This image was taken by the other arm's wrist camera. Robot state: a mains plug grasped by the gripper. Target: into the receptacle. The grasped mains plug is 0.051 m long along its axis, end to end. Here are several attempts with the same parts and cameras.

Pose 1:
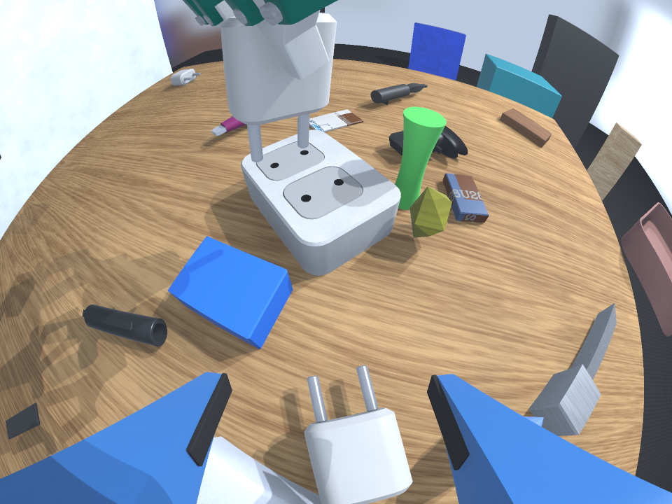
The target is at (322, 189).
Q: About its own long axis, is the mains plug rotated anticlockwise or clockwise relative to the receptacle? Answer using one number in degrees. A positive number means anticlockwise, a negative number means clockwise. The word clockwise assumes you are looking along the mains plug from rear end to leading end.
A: -3
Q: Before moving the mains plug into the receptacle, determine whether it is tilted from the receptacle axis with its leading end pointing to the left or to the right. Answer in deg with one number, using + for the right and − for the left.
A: -6
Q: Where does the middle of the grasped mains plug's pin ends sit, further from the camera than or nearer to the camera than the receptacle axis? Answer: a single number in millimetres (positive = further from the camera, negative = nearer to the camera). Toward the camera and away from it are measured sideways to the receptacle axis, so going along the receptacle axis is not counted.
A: -8.3
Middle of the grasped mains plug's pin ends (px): (280, 152)
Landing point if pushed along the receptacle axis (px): (290, 206)
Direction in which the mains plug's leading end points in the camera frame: [-0.10, 0.58, 0.81]

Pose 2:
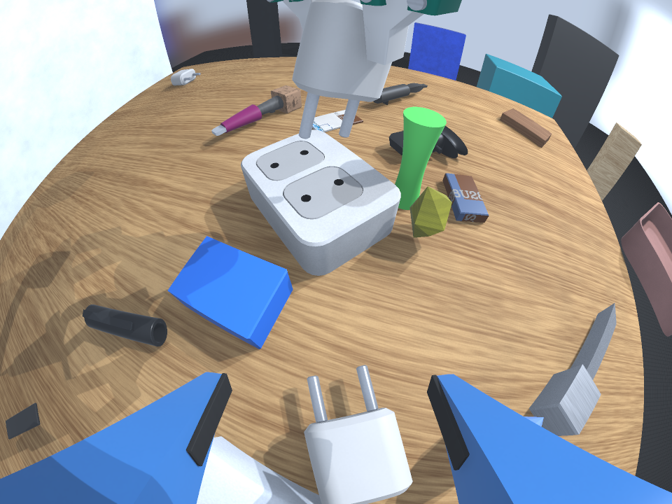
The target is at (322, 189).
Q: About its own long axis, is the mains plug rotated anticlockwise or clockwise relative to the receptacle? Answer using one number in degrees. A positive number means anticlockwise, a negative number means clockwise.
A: -1
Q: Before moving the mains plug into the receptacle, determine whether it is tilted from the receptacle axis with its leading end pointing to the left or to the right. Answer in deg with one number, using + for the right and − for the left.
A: -15
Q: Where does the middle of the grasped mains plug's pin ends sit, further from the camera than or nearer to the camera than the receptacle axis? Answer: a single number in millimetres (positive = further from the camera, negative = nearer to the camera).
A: -3.1
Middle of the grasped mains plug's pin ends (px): (324, 136)
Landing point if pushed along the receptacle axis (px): (326, 194)
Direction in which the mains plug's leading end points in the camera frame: [-0.24, 0.69, 0.68]

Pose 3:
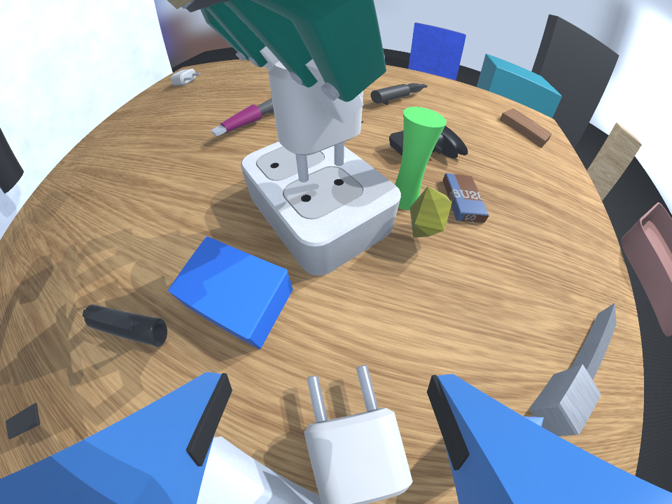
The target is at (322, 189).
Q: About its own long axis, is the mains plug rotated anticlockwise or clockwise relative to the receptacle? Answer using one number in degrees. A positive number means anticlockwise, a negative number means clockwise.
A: 0
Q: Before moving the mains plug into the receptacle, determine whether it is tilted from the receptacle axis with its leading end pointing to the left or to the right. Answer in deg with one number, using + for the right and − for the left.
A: 0
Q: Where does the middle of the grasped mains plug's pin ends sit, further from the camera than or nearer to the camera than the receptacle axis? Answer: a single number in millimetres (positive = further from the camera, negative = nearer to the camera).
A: 0.0
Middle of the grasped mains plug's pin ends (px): (321, 171)
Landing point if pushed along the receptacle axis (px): (322, 189)
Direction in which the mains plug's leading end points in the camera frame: [0.00, 0.55, 0.83]

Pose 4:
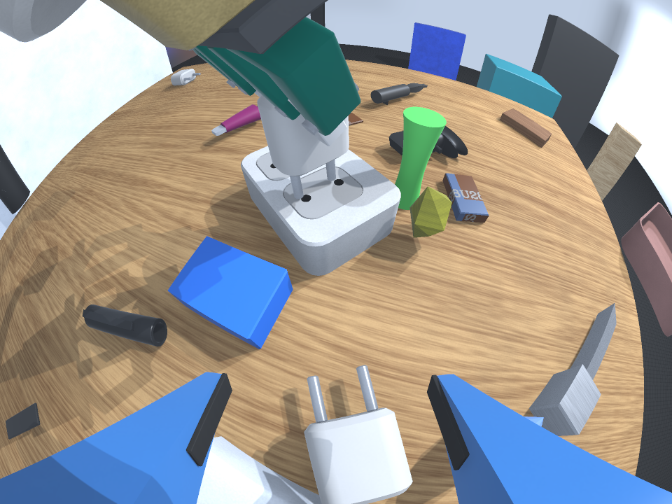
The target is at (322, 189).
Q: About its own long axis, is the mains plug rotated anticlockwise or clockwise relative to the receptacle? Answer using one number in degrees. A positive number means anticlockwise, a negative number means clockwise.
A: +1
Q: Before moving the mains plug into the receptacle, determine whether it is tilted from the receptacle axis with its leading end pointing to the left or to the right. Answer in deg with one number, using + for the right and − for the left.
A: +3
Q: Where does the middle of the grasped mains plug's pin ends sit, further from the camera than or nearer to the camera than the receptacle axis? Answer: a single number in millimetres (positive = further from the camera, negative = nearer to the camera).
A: +1.0
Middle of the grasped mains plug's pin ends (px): (315, 187)
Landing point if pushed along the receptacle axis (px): (315, 189)
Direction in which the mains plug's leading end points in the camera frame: [0.05, 0.55, 0.83]

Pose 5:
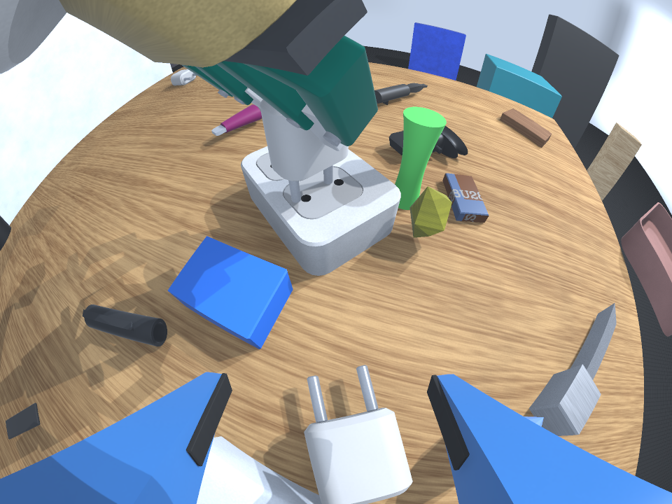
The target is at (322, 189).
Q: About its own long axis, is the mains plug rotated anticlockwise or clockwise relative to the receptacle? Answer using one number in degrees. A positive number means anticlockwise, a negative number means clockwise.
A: +4
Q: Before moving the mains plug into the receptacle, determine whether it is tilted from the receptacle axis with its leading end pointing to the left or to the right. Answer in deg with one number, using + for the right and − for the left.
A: 0
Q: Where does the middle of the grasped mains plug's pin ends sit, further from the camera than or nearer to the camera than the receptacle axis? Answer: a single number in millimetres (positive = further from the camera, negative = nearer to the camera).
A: -0.3
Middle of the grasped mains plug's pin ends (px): (312, 190)
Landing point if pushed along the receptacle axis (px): (312, 191)
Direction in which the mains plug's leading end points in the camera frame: [-0.01, 0.53, 0.85]

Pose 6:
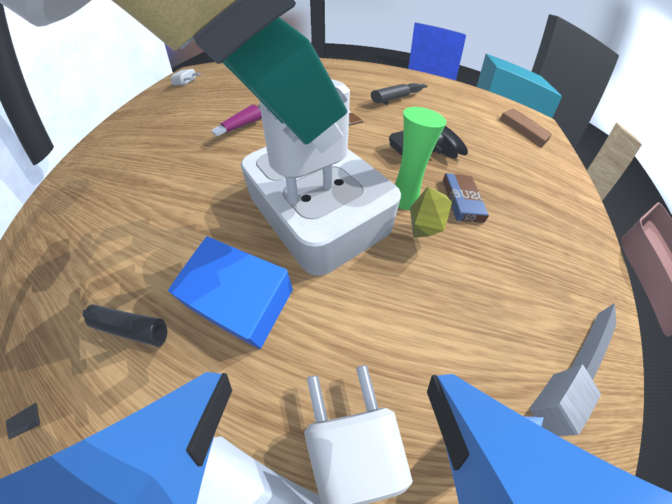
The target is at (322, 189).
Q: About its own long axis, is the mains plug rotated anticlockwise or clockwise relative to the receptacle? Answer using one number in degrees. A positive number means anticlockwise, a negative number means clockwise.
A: +1
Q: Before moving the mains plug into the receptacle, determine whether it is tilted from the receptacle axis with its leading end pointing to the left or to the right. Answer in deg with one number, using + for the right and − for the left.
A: -1
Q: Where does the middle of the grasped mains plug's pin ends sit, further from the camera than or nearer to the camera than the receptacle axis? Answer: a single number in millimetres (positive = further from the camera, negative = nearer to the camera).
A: -3.6
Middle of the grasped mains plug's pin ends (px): (311, 194)
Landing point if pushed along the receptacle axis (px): (311, 195)
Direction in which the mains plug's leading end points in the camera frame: [-0.01, 0.63, 0.77]
